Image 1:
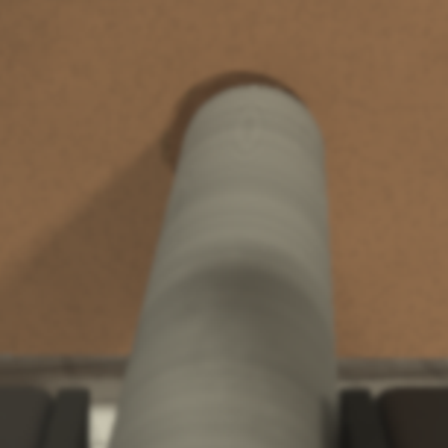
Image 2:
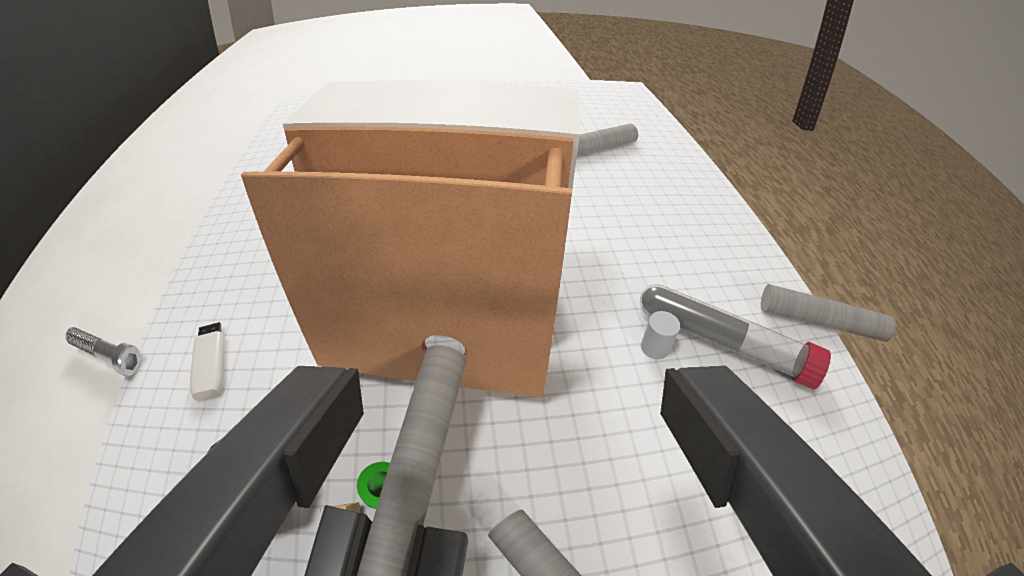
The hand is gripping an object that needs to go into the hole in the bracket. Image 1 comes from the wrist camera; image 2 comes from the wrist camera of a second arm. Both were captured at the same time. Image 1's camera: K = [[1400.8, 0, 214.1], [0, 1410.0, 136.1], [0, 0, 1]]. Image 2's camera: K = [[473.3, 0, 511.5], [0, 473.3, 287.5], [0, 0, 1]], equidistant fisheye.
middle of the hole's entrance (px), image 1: (239, 148)
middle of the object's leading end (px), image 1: (253, 154)
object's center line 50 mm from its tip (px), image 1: (235, 344)
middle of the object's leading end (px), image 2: (446, 356)
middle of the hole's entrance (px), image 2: (444, 350)
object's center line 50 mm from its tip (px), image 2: (411, 473)
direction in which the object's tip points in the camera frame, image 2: [0.17, -0.75, 0.64]
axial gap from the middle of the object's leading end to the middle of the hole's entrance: 3.1 mm
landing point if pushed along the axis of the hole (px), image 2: (447, 350)
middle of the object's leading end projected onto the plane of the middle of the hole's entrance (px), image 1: (252, 148)
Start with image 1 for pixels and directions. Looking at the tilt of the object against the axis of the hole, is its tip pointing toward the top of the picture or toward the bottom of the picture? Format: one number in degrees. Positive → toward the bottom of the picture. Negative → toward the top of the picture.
-5
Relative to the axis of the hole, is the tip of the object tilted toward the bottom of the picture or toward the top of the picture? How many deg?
up, 5 degrees
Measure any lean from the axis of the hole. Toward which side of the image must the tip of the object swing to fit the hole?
Left
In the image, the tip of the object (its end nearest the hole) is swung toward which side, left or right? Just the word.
right
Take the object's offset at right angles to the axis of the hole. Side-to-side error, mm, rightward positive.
1.6 mm
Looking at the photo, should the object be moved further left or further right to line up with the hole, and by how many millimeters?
Further left, 1.6 mm
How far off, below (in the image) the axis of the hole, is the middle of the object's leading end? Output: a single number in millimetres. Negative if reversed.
0.0
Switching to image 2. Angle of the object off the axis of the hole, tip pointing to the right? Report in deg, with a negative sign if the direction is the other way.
2
